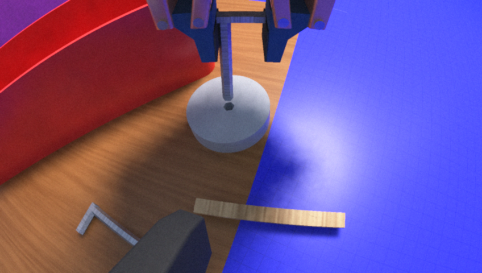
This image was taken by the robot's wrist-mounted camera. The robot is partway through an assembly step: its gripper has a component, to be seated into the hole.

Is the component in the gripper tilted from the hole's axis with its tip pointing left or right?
Left
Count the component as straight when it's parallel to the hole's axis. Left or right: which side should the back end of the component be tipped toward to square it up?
Left
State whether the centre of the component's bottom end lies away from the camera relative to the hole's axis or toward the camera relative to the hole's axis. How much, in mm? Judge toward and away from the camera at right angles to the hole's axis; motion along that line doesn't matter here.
Away, 1.3 mm
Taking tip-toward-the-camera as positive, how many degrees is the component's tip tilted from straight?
4 degrees
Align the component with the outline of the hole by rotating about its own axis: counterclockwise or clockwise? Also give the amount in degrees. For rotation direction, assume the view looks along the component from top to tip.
Unclear from this view: probably between 18 degrees clockwise and 12 degrees counterclockwise. A closer look or another angle would help.
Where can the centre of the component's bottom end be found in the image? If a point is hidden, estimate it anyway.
[228, 98]
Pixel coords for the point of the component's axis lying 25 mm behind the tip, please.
[226, 65]
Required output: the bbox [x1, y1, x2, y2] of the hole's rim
[223, 102, 234, 110]
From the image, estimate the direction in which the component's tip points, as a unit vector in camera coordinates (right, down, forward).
[0.00, 0.58, 0.81]
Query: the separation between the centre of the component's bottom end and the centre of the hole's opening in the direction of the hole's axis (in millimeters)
6.4 mm
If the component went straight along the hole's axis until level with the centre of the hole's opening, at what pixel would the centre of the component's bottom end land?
[229, 104]
